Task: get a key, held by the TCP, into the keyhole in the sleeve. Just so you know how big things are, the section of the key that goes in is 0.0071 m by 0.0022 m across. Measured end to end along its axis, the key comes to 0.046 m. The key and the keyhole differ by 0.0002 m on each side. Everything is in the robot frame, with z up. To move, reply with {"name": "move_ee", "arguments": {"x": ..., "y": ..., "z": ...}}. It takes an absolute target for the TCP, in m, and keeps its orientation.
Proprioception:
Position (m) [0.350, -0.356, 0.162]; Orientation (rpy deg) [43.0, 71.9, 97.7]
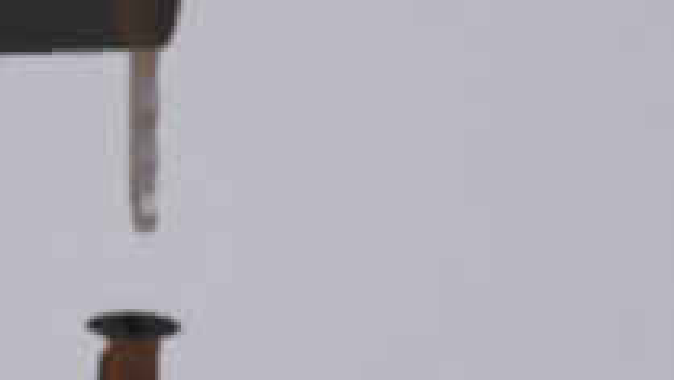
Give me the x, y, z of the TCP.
[0.350, -0.356, 0.162]
